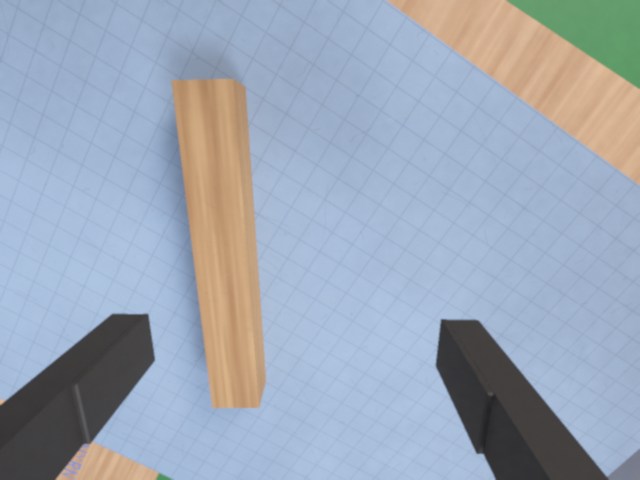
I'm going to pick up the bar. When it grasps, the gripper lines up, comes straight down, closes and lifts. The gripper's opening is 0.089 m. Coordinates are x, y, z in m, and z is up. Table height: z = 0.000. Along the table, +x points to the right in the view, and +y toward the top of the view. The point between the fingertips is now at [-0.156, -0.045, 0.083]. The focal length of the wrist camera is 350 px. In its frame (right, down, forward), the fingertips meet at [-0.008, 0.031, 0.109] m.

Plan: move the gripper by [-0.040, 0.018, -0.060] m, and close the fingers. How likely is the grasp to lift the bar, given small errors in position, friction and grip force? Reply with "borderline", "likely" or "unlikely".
borderline

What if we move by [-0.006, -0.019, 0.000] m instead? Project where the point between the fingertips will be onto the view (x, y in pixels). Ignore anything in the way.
[277, 389]

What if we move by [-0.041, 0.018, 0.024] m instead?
[108, 327]
